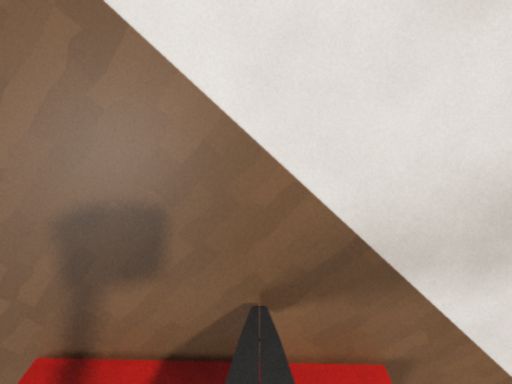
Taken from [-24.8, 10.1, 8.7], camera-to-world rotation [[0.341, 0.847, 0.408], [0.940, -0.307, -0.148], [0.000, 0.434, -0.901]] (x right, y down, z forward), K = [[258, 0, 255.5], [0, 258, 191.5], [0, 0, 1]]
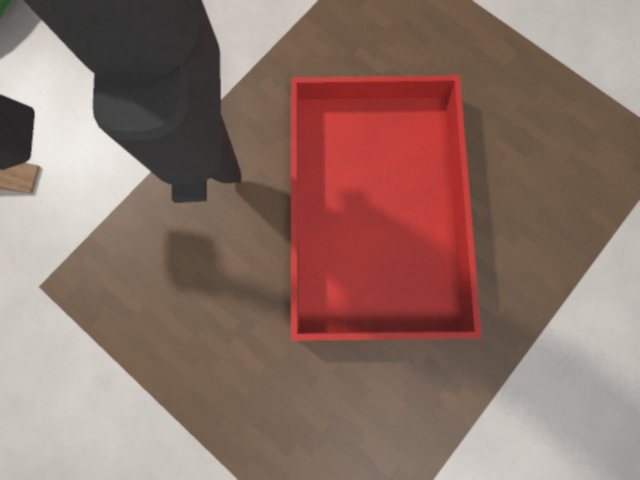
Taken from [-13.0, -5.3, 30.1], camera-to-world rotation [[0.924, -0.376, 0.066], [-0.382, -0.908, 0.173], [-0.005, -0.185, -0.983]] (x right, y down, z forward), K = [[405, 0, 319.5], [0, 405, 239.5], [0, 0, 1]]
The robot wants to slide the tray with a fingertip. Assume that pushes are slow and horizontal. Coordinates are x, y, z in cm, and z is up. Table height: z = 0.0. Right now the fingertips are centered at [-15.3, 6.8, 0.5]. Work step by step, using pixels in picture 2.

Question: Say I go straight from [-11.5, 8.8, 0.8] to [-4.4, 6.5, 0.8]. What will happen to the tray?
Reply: Center of mass: [376, 207]
Path: [270, 136] to [366, 130]
Looking along the push, its line passes 6.2 cm left of the center of mass.
Pushing on the left turns it clockwise.
Answer: It slides, and turns clockwise by about 25° (seen from above).
